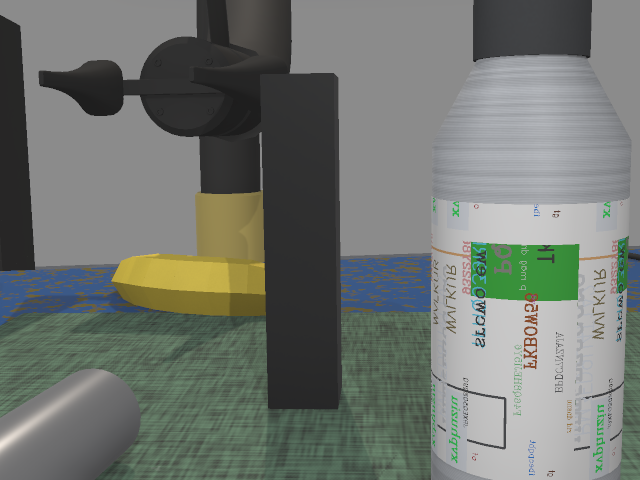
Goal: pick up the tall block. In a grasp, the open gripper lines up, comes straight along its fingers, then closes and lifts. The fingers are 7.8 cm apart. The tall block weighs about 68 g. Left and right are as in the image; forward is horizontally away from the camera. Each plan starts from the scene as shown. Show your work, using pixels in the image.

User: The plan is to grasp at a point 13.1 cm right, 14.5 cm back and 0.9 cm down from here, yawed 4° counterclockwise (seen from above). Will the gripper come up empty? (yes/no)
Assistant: Open fingertips: (284, 72) and (514, 68)
Their height above the table: 11.7 cm
Way in: a finger hits the tall block at (290, 82).
Answer: yes

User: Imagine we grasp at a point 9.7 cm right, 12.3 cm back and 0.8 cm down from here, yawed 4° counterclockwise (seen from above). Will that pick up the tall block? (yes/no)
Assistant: Open fingertips: (194, 75) and (406, 71)
Their height above the table: 11.8 cm
Way in: clear.
Between the pads: nothing. They close 0.2 cm short of it.
Answer: no

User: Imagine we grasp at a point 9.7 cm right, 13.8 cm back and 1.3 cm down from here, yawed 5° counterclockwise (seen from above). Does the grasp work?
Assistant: Open fingertips: (188, 87) and (410, 83)
Their height above the table: 11.3 cm
Way in: clear.
The fingers overlap it by 1.3 cm from their tips.
Width at the pads: 2.4 cm
Once gripped, the pads press on it head-on.
Weight: about 68 g
Center of mass: (303, 240)
The pads can hold that.
Answer: Yes.
